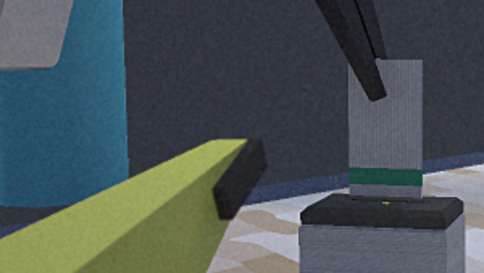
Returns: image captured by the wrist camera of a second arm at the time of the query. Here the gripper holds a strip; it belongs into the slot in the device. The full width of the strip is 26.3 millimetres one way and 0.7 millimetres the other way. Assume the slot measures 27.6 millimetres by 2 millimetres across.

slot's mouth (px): (390, 200)
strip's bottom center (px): (385, 196)
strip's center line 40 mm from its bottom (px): (384, 82)
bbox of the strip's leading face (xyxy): [350, 194, 421, 197]
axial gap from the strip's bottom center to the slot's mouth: 1 mm
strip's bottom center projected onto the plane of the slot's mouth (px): (385, 199)
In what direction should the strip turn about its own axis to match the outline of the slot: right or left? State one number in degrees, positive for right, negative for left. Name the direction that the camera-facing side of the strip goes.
0
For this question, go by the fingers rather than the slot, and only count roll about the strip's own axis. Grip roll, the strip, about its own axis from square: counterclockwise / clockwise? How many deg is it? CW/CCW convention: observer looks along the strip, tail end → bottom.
counterclockwise, 16 deg
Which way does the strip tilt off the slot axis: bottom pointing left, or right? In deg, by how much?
0 deg
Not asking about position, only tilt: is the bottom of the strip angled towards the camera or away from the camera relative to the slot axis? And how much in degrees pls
0 deg
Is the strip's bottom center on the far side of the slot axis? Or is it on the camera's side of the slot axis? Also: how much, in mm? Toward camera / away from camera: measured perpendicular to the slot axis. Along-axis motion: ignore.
Unclear from this view: probably between 4 mm to the camera's side and 8 mm to the far side. I'd look again from closer, or from another side.
